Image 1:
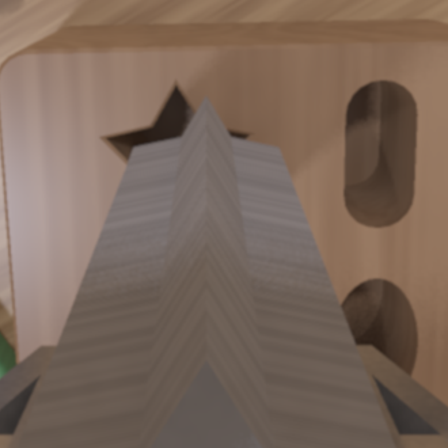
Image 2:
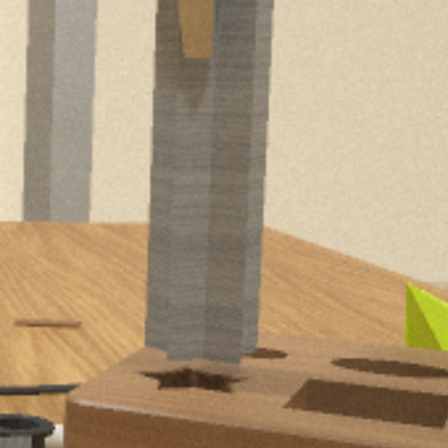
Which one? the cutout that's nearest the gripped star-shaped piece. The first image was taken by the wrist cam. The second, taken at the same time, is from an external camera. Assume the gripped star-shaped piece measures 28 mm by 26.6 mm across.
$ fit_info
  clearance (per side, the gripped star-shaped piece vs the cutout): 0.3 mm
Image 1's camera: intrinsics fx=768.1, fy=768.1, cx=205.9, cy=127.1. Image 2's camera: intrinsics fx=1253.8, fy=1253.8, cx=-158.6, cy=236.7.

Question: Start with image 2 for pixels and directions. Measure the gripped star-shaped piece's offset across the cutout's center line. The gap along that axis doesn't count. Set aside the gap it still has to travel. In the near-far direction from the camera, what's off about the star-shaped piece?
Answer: It's too far from the camera.
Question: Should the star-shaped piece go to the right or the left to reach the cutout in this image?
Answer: The left
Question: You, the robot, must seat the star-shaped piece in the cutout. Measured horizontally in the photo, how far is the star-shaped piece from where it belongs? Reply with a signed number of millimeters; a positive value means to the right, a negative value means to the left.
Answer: +1.9 mm
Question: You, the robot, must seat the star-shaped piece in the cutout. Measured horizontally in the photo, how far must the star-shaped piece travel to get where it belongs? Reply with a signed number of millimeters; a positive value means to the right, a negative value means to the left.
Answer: -1.9 mm
